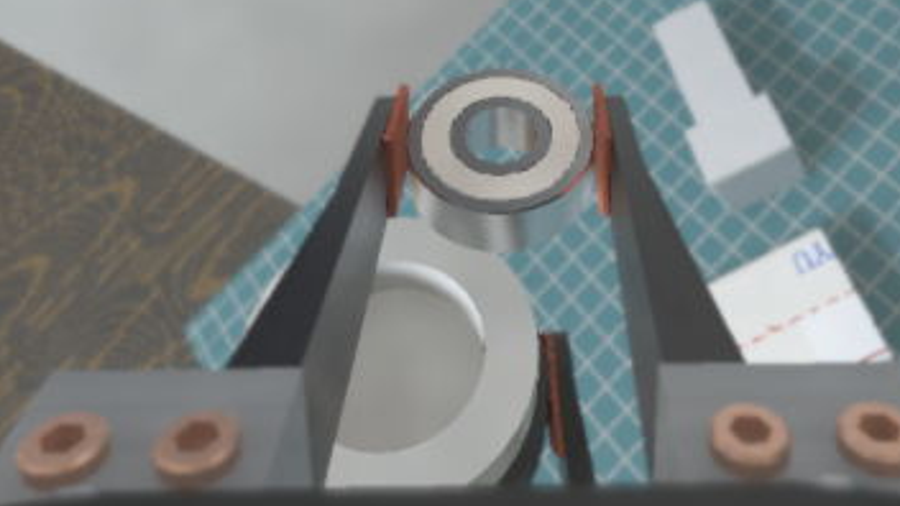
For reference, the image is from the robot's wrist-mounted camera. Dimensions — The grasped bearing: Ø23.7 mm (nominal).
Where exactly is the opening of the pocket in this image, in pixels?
[388, 351]
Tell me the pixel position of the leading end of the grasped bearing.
[501, 174]
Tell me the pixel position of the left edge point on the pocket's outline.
[290, 368]
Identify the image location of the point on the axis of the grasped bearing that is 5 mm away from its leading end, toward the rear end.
[501, 149]
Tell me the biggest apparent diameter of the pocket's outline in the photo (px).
203
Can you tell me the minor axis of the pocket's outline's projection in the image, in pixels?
182
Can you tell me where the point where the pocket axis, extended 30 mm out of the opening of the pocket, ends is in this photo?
[358, 233]
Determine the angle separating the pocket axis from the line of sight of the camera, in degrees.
23
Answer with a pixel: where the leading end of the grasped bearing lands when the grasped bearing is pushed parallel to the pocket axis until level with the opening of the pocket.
[503, 217]
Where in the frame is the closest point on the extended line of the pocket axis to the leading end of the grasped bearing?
[378, 312]
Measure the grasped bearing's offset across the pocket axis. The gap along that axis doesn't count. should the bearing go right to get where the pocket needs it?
no
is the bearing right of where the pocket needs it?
yes
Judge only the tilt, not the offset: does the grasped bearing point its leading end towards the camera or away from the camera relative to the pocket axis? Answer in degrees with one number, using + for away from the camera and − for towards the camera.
-6
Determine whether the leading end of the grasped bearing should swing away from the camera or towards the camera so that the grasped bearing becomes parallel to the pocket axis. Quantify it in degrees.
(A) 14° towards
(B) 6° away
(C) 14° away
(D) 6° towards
B
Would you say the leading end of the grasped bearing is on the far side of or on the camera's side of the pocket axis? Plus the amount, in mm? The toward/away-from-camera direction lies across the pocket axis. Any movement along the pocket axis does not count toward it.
16.0 mm to the far side
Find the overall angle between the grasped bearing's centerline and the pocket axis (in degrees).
6
